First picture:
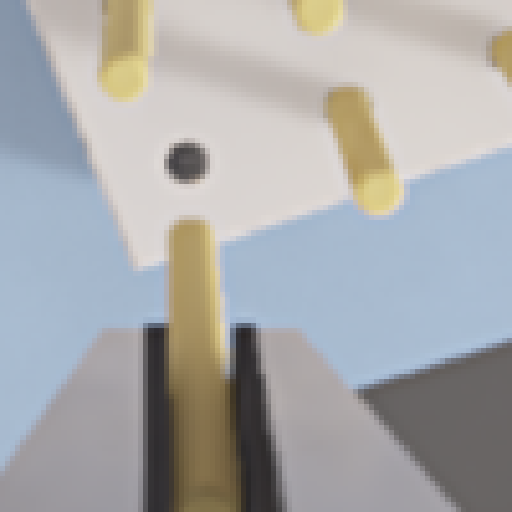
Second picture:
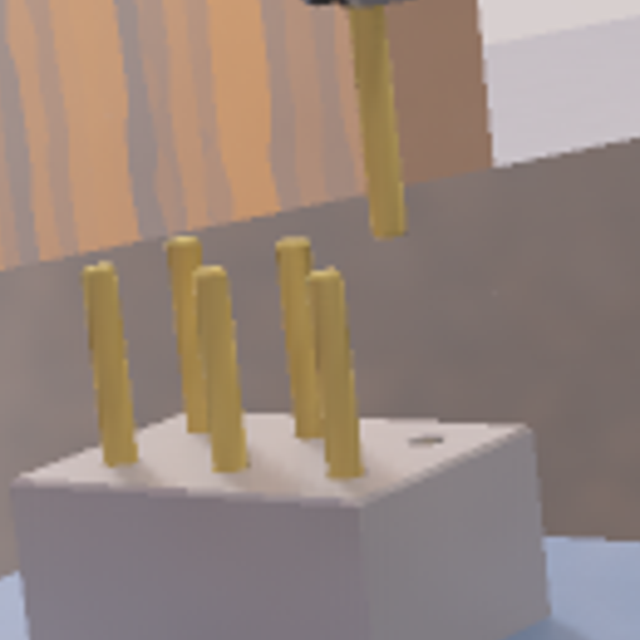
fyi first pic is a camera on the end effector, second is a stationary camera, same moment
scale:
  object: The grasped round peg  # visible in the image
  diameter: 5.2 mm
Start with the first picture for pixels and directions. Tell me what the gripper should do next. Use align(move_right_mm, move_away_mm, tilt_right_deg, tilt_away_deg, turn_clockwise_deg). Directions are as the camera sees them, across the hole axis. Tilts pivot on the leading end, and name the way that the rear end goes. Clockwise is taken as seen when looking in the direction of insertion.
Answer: align(0.0, 2.8, 0, 0, 0)
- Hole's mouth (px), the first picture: [186, 163]
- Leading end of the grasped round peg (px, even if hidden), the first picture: [190, 237]
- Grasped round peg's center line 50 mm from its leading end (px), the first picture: [204, 490]
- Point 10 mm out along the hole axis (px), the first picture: [188, 192]
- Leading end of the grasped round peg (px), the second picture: [389, 235]
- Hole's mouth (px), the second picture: [426, 440]
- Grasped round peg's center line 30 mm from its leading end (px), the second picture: [368, 27]
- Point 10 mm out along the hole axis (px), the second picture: [419, 373]
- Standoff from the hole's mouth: 30.7 mm
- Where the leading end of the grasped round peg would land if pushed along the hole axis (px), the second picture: [411, 444]
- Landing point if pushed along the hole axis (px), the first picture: [185, 141]
